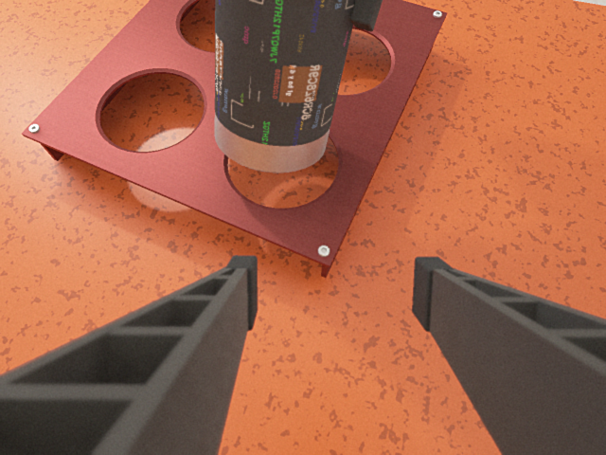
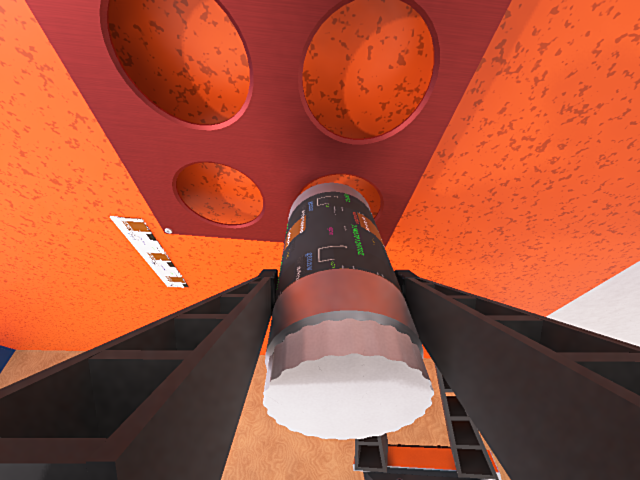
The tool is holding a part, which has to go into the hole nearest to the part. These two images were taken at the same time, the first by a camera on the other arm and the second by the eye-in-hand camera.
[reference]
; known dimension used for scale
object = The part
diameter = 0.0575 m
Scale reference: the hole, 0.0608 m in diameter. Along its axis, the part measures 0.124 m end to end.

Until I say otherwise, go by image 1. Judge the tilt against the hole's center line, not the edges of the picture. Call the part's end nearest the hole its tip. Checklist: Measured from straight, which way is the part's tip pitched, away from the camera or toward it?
The tip is pitched 17° toward the camera.
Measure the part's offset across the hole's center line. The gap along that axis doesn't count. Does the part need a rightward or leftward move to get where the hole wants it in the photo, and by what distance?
Rightward, 5.7 mm
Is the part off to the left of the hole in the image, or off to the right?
It's off to the left.
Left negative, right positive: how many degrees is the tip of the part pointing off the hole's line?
-10°
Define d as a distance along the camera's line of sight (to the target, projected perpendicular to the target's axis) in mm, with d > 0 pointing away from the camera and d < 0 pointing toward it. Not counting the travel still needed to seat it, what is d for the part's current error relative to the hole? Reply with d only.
3.2
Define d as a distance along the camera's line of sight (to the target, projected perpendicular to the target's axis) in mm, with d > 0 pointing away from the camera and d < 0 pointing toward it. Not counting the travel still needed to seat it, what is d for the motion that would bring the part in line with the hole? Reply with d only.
-3.2
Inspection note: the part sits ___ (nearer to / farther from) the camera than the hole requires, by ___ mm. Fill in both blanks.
Farther from, 3.2 mm
